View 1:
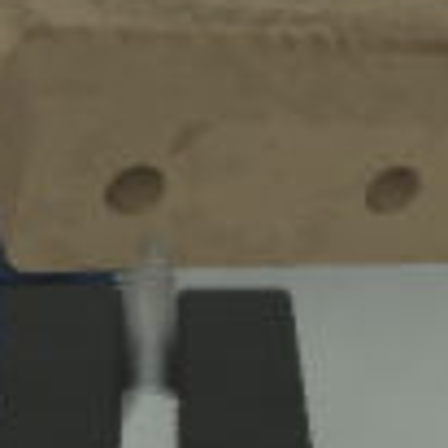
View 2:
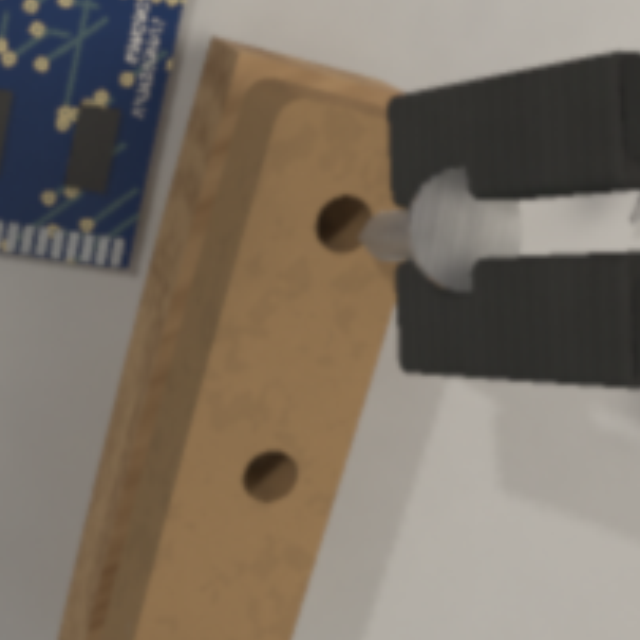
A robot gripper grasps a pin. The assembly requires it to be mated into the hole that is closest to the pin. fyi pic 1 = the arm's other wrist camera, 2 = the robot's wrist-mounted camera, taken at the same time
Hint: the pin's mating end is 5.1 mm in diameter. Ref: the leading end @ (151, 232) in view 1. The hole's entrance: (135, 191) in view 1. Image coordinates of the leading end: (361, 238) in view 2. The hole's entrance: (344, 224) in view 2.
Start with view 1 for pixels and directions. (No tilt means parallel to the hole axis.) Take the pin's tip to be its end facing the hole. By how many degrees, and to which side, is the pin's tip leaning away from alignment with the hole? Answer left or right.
16.3 degrees, right
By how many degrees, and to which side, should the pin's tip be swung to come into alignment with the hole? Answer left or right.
16.3 degrees, left
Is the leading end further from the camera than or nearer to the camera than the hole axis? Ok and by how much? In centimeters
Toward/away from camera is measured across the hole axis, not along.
further, 0.02 cm
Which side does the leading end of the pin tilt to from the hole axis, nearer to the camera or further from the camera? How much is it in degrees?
further, 6.4°
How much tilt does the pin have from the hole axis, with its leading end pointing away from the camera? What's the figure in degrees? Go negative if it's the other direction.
6.4
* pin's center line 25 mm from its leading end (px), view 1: (149, 411)
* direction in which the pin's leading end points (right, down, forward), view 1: [0.01, -0.71, 0.71]
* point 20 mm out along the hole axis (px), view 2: (407, 276)
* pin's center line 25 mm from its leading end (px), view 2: (454, 230)
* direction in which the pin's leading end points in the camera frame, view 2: [-0.36, 0.02, 0.93]
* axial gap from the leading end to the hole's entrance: 0.65 cm
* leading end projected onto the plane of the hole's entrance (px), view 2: (342, 222)
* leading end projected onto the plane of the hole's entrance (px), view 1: (133, 193)
